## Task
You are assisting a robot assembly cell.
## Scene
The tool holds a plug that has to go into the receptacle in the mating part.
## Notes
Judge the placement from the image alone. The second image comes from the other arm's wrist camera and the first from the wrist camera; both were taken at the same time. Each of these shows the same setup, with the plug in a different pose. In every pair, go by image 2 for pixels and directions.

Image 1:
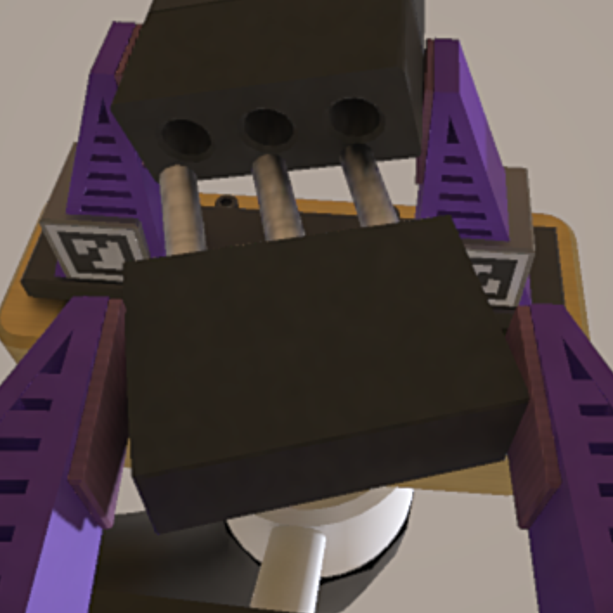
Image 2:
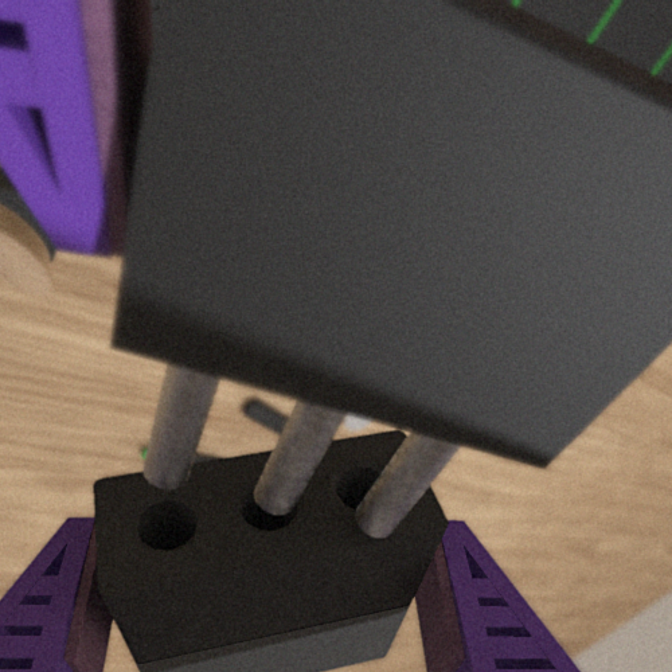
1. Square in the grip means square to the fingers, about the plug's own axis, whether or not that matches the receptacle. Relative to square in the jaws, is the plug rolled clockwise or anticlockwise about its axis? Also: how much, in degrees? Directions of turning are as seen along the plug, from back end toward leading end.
0 degrees
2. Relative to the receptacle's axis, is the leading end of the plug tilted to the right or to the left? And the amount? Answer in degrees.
17 degrees left
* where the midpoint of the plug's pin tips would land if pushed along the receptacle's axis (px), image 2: (273, 519)
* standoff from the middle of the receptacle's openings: 4.4 mm

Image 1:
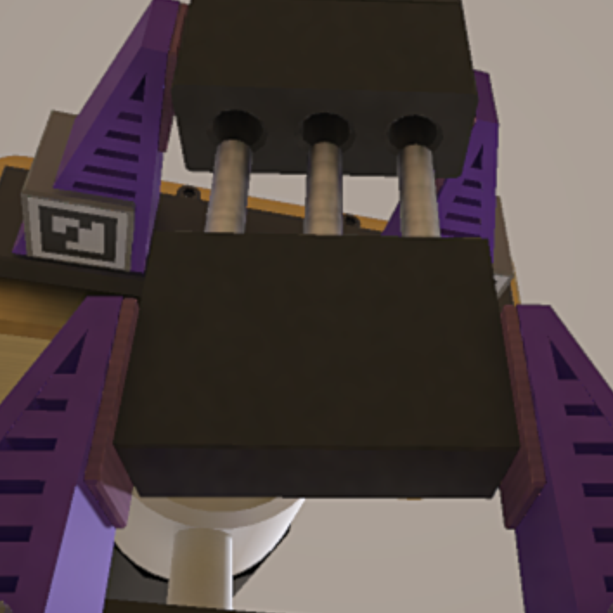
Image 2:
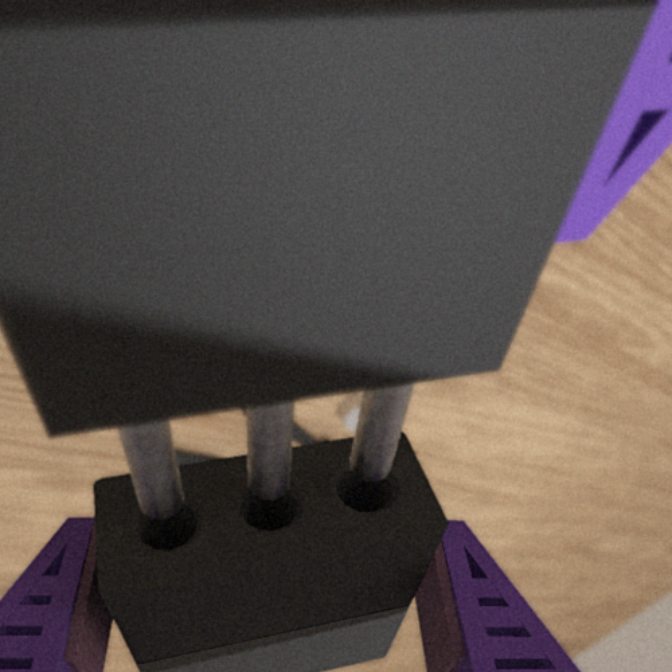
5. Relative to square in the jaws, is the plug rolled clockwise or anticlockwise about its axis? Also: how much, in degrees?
0 degrees
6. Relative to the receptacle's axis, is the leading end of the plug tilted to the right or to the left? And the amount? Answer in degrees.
0 degrees
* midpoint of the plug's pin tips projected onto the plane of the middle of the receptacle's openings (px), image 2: (268, 503)
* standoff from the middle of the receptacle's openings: 4.0 mm

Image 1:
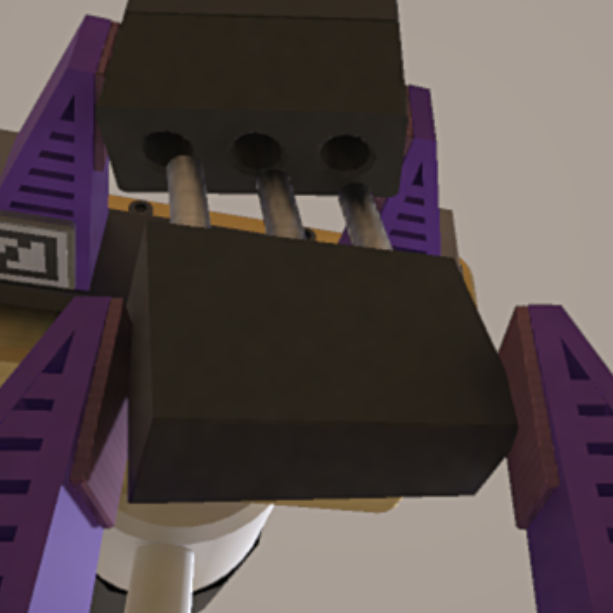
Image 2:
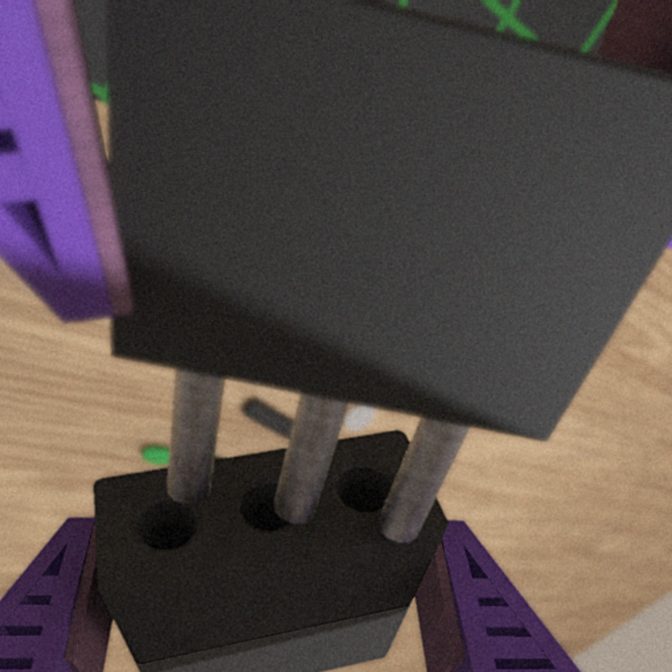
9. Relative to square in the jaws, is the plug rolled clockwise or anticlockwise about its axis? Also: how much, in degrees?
18 degrees clockwise
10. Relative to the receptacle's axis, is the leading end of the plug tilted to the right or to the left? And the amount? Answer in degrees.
8 degrees left
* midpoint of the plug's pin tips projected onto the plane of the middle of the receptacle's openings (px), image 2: (293, 519)
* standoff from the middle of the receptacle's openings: 2.4 mm
